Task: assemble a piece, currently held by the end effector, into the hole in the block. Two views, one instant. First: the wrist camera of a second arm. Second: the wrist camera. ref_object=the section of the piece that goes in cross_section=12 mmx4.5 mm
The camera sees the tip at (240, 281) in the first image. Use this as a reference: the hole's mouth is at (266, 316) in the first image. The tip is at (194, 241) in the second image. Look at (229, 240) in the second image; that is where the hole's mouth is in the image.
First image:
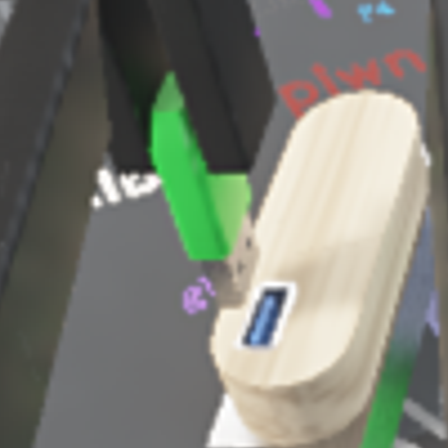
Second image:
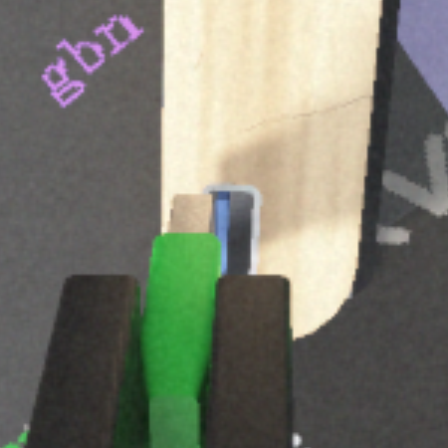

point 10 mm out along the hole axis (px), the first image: (251, 272)
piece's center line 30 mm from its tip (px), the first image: (190, 138)
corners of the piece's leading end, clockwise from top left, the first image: (235, 254), (262, 254), (244, 309), (217, 309)
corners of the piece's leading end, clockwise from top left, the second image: (172, 193), (213, 193), (215, 288), (176, 288)
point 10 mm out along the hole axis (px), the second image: (226, 282)
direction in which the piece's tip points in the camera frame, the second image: [0.00, -0.54, 0.84]
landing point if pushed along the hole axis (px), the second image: (196, 220)
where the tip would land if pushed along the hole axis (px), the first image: (248, 304)
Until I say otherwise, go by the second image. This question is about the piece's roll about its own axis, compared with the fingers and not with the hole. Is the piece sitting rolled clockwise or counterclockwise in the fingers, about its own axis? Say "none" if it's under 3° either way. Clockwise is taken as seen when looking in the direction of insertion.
none
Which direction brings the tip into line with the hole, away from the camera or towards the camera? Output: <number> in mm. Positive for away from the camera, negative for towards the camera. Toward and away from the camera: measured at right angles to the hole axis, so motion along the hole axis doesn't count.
2
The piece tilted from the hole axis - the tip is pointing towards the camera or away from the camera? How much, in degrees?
away, 0.2°
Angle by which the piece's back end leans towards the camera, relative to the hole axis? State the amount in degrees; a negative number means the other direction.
0.2
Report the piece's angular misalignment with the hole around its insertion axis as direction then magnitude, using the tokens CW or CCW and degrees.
CCW 3.0
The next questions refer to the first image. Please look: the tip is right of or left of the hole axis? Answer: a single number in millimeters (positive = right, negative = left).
-2
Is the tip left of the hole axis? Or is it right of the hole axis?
left
